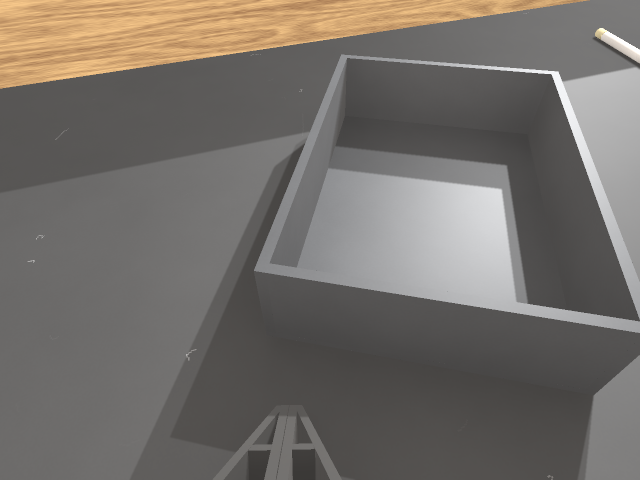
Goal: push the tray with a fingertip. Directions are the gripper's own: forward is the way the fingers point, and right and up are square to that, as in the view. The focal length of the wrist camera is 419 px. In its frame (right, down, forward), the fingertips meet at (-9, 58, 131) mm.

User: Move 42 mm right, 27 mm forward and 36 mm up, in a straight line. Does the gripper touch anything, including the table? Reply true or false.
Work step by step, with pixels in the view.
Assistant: Path of the gripper's tip: (289, 426) to (406, 292)
Height above the table: 8 mm to 17 mm
After 34 mm, a finger hits the tray at (370, 328).
Answer: true
